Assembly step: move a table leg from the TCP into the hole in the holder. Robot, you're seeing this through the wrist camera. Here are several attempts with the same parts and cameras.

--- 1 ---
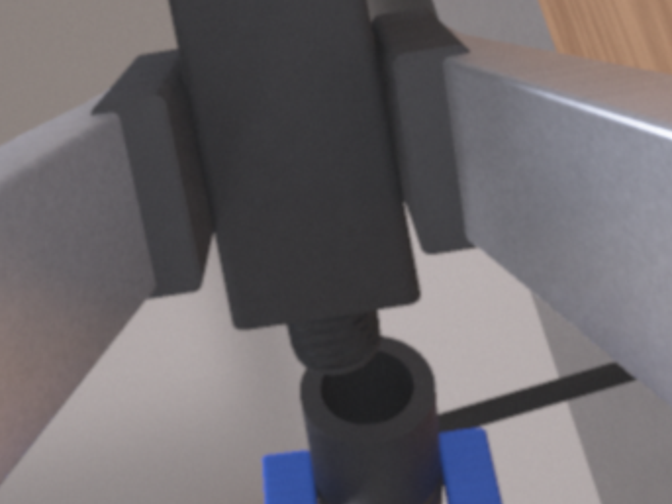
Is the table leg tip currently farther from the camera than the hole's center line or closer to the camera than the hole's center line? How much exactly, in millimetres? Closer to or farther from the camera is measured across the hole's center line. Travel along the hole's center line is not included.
closer, 0.2 mm
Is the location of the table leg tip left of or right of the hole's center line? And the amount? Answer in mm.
left, 4.3 mm
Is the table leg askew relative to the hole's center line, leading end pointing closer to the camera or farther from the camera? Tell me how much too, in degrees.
farther, 1 degree
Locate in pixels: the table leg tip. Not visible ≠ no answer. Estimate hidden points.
[336, 341]
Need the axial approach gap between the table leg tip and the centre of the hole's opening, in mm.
12.2 mm

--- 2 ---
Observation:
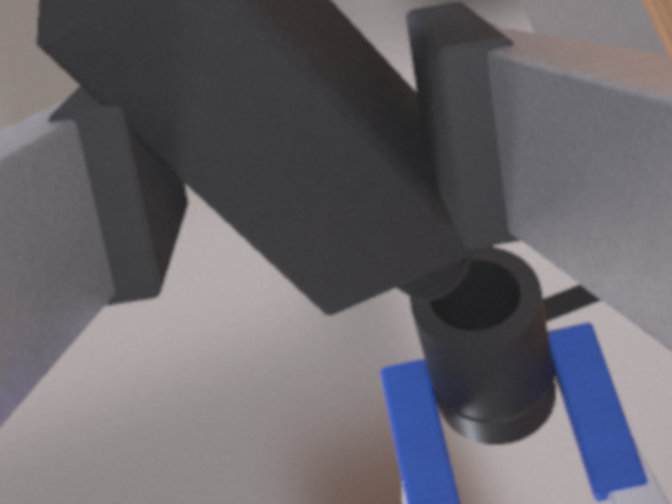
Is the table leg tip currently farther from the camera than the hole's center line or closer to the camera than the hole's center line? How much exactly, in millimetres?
0.0 mm
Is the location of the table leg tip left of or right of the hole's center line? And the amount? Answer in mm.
left, 6.2 mm
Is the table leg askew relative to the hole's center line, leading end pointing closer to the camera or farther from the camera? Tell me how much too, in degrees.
farther, 13 degrees
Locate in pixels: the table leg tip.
[432, 260]
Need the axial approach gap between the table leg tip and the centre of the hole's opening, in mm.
11.1 mm

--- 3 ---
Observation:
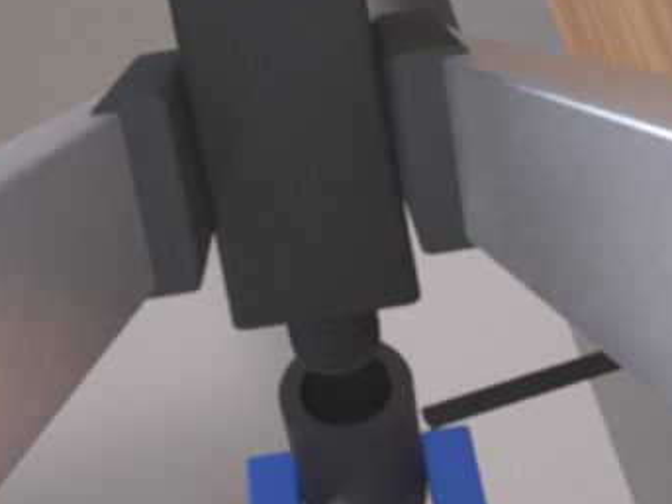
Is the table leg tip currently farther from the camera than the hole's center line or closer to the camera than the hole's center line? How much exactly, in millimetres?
0.0 mm
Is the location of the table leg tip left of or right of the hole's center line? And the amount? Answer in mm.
0.0 mm
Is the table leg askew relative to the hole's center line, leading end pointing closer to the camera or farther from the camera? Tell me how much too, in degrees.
0 degrees
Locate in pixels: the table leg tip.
[336, 341]
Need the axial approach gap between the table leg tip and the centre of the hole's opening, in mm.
11.8 mm

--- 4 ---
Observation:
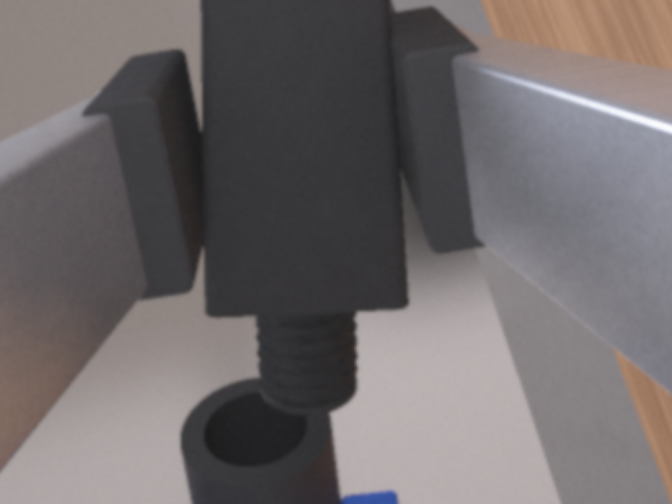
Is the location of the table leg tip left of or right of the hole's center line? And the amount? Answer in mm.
right, 9.3 mm
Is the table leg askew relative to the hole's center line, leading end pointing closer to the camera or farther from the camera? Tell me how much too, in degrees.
closer, 7 degrees
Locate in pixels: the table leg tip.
[308, 389]
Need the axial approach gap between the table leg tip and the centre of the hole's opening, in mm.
6.1 mm

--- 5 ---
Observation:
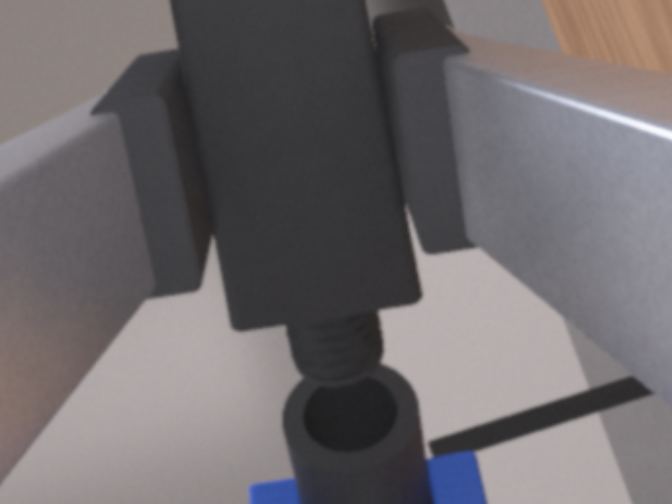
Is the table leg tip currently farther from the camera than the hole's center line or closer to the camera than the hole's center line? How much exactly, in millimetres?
closer, 0.2 mm
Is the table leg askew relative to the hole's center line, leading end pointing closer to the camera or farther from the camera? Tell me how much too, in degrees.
closer, 3 degrees
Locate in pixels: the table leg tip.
[339, 354]
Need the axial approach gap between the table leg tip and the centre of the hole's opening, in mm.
14.3 mm

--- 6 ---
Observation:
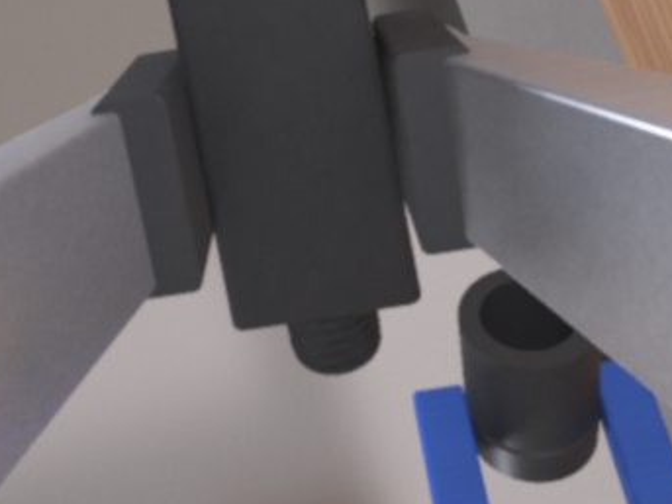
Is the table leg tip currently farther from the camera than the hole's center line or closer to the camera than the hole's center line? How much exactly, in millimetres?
closer, 6.4 mm
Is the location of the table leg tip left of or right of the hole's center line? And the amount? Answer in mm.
left, 33.2 mm
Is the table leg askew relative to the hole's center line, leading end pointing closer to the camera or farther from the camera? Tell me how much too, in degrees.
0 degrees
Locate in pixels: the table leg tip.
[337, 341]
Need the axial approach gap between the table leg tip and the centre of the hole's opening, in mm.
3.7 mm

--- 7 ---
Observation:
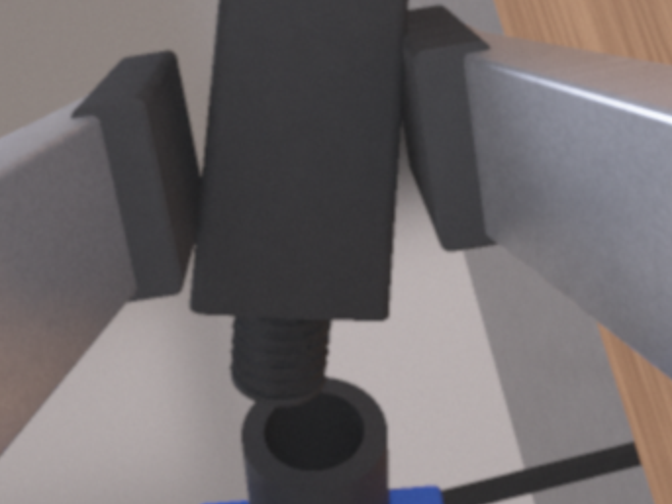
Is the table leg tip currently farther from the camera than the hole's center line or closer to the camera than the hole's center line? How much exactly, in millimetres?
farther, 1.2 mm
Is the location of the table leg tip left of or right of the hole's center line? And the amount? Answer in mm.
left, 5.2 mm
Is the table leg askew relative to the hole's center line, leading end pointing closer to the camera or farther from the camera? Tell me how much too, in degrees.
closer, 7 degrees
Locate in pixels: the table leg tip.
[277, 377]
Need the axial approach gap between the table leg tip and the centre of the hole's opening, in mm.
10.9 mm

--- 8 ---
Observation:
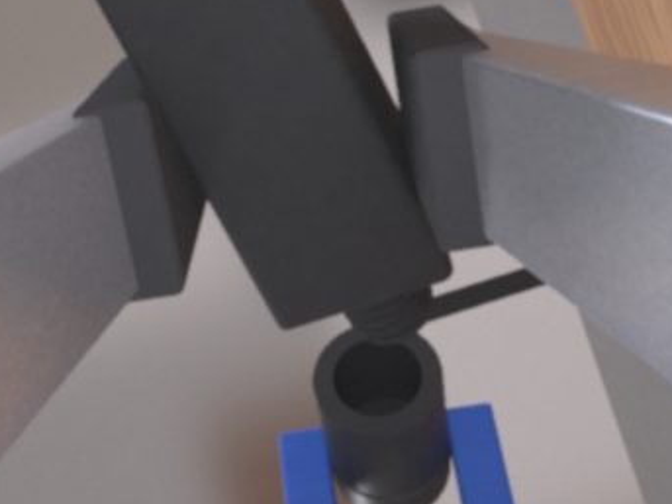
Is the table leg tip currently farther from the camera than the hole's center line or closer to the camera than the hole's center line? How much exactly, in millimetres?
farther, 1.2 mm
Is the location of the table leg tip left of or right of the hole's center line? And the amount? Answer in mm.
right, 4.5 mm
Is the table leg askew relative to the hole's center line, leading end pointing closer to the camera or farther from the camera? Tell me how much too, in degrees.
farther, 1 degree
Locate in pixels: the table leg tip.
[392, 308]
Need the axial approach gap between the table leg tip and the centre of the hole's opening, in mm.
17.7 mm
